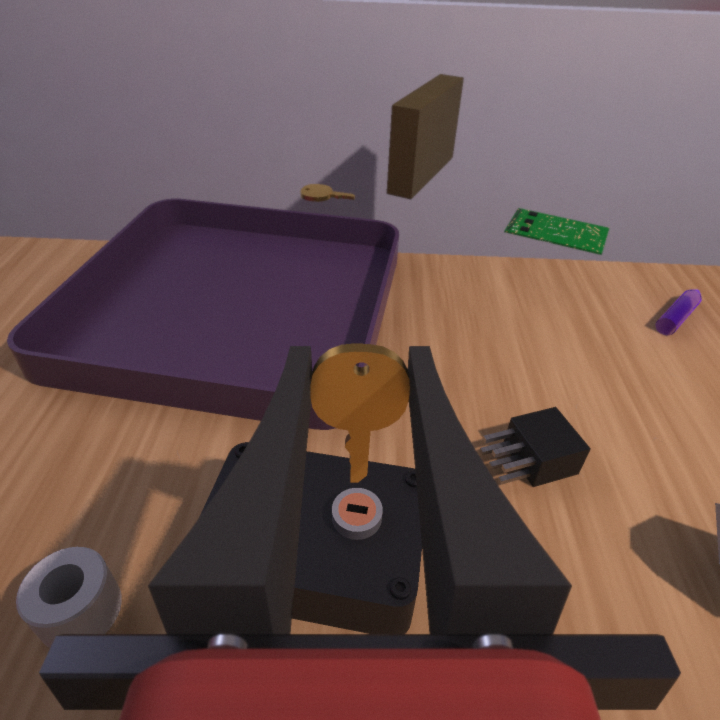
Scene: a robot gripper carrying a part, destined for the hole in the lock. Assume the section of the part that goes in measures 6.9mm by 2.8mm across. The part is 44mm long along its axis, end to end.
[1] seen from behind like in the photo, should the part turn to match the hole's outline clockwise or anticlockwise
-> clockwise
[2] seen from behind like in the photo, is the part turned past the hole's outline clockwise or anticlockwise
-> anticlockwise
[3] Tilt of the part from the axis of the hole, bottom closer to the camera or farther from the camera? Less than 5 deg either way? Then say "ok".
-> closer
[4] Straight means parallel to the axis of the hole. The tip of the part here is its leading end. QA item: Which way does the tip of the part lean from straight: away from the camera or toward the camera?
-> The tip leans 8° toward the camera.
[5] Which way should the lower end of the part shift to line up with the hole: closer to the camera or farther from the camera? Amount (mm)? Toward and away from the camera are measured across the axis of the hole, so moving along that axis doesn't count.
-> 11.0 mm farther
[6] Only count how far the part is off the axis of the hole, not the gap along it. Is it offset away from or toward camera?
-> Toward
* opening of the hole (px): [357, 508]
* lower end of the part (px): [354, 478]
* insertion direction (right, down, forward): [-0.03, 0.75, 0.66]
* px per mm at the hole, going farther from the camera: 2.5
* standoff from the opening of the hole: 31.6 mm
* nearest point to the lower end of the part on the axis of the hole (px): [359, 449]
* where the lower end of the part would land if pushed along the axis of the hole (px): [352, 538]
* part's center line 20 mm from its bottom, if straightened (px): [355, 432]
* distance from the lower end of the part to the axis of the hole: 11.0 mm
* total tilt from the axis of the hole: 8 deg
